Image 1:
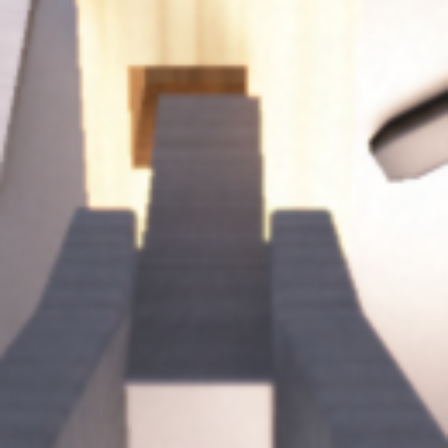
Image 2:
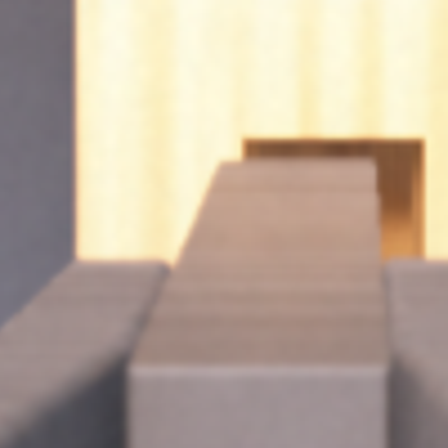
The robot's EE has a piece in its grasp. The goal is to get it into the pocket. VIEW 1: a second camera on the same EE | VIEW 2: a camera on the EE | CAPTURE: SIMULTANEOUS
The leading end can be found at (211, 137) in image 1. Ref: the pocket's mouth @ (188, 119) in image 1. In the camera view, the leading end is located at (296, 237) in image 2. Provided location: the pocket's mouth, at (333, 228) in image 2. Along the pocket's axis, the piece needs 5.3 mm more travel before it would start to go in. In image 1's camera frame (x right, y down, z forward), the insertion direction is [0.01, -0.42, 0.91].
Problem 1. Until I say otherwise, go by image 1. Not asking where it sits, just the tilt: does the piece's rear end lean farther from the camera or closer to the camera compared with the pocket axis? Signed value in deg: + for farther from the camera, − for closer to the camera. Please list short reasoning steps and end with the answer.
Leading end at (211, 137)
50 mm back along its center line: (202, 351)
If it were straight, that would be at (200, 351)
The difference has a component of 0.1 px closer to the camera
At about 6.8 px/mm, that's 0.1 / 6.8 = 0.0 mm
Its rear end leans asin(0.0 / 50) = 0° that way
So: 0
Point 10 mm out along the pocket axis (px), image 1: (185, 151)
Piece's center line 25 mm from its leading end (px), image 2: (286, 309)
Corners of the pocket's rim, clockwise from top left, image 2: (242, 136), (425, 136), (425, 320), (241, 319)
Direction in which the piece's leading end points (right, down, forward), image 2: [0.00, 0.00, 1.00]
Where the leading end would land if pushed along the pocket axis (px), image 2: (298, 225)
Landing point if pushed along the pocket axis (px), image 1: (211, 121)
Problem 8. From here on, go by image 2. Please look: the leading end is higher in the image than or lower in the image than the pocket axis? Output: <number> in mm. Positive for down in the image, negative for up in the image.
-0.3
